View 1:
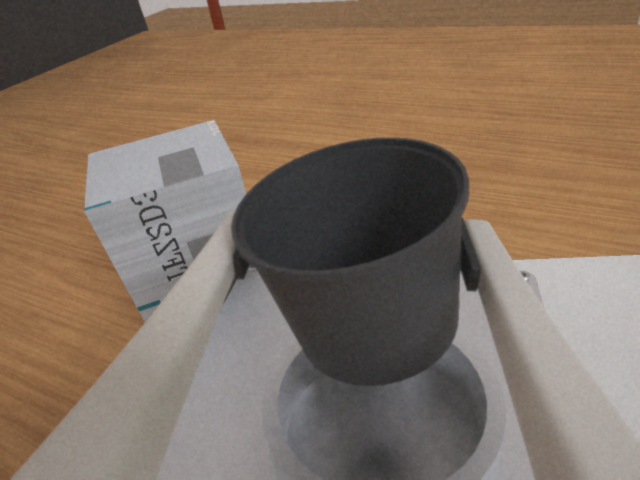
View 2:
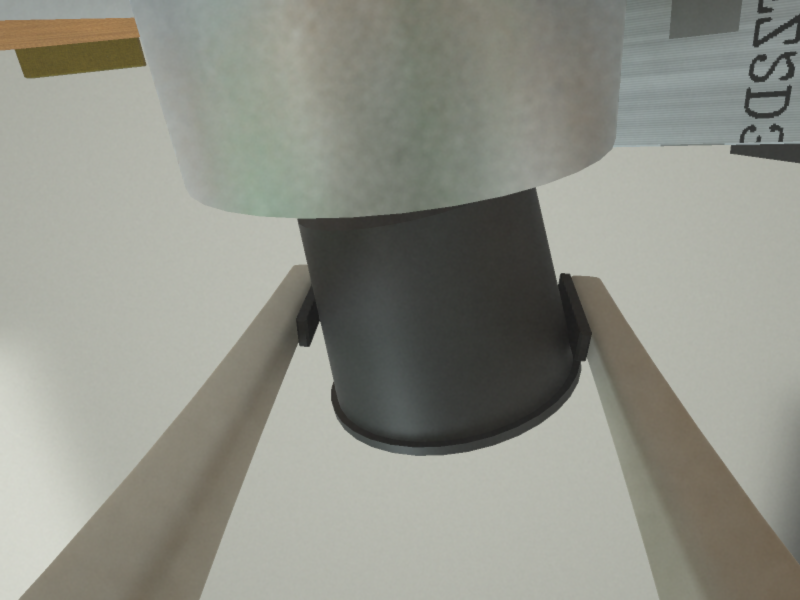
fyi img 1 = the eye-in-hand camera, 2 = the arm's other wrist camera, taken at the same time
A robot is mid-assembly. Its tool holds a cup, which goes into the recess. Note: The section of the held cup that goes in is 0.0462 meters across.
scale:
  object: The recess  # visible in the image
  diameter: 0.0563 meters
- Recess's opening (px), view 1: (378, 391)
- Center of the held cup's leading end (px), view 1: (376, 317)
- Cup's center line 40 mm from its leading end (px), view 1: (346, 203)
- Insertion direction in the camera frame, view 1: [0.12, 0.83, 0.55]
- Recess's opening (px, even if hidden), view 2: (396, 146)
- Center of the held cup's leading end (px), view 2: (411, 188)
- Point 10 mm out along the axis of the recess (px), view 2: (403, 206)
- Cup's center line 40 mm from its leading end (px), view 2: (449, 359)
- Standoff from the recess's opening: 11.9 mm
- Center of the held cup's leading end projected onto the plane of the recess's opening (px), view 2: (405, 125)
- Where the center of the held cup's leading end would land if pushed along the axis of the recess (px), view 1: (378, 346)
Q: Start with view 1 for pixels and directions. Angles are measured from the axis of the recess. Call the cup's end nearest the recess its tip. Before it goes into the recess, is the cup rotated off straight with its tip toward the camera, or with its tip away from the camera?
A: It's rotated with its tip away from the camera.
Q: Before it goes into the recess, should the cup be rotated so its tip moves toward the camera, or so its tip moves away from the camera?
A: It should be rotated so its tip moves toward the camera.
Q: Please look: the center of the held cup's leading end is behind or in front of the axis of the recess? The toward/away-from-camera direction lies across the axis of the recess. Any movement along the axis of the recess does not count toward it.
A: Behind
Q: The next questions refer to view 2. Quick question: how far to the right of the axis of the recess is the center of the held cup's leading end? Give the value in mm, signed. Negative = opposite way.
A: 1.8
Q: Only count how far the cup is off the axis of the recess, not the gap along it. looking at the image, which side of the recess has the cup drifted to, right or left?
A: right
